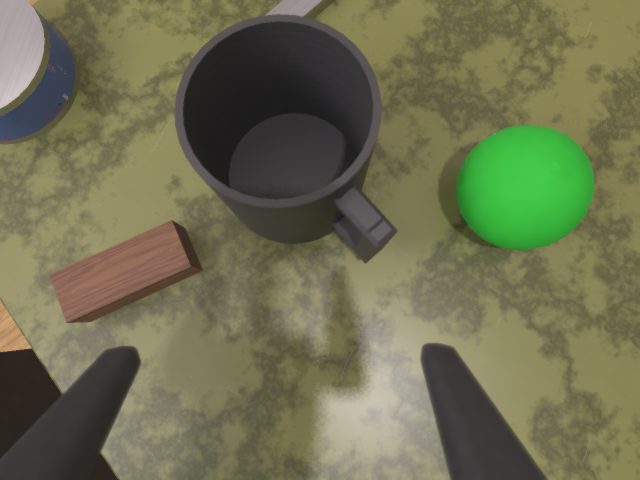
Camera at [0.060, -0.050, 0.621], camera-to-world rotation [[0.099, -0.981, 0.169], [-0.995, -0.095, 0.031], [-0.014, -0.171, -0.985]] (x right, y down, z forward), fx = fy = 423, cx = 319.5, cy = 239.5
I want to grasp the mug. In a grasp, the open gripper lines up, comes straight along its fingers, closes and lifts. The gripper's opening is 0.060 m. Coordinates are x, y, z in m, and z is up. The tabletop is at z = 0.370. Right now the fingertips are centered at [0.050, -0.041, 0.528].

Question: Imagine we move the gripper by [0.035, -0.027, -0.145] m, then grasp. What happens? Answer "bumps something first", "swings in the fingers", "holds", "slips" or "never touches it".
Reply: never touches it

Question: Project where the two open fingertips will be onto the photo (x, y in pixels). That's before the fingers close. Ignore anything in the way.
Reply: [308, 270] and [415, 269]

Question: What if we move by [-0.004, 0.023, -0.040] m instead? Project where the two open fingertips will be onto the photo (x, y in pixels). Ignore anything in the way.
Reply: [120, 349] and [316, 347]

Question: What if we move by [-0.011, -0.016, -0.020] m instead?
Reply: [226, 400] and [463, 398]

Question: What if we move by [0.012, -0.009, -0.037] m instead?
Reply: [227, 306] and [425, 304]

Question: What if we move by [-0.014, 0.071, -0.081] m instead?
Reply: [46, 352] and [195, 350]

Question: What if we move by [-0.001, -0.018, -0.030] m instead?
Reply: [246, 357] and [459, 355]
